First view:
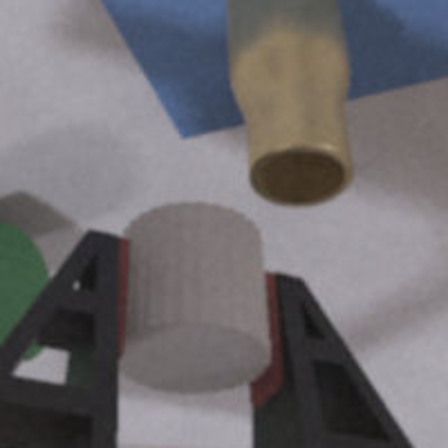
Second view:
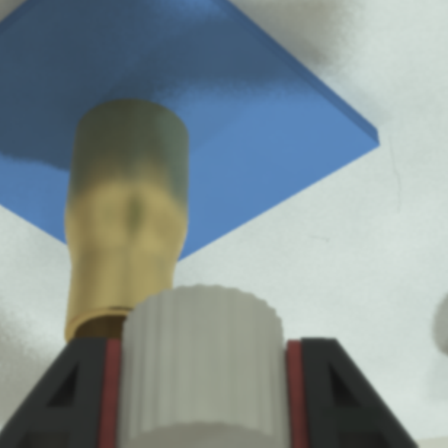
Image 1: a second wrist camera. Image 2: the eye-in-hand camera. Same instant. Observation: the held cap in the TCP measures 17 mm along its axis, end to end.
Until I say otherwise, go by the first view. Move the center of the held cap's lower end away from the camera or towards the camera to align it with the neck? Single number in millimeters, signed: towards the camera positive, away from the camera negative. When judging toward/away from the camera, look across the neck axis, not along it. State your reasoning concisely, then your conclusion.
The first view: leading end at [191, 242], neck at [301, 178]
The second view: leading end at [203, 331], neck at [117, 339]
Let g be the gap along the axis, d the offset away from the first view's camera, and s the offset to the right in the first view
s ≈ -15.4 mm
In the first view it looks 7.2 mm out along the axis: 0.8 g + 0.6 d + 0.05 s = 7.2
In the second view it looks -1.5 mm out along the axis: 0.85 g - 0.45 d + 0.29 s = -1.5
Solving: g = 6.2 mm, d = 5.1 mm
=> 5.1

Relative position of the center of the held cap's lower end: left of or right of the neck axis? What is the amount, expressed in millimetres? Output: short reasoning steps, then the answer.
Leading end at [191, 242], neck at [301, 178]
Gap along the axis ≈ 6.1 mm
Pushed straight on, it lands at [191, 205]
Its miss has a component of 111.4 px left
Scale that way ≈ 7.24 px/mm
Offset = 111.4 / 7.24 = 15.4 mm
=> Left, 15.4 mm
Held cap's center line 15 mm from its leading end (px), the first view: [191, 347]
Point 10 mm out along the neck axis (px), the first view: [309, 241]
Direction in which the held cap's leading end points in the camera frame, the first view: [0.00, -0.69, 0.72]
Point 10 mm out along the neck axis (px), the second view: [112, 409]
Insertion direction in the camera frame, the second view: [0.00, -0.69, 0.72]
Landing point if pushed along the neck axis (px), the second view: [203, 288]

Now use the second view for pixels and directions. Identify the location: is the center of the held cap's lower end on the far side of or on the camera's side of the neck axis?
Camera's side

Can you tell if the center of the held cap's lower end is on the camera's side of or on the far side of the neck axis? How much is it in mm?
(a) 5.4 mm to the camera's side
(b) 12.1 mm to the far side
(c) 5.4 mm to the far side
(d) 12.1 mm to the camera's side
d
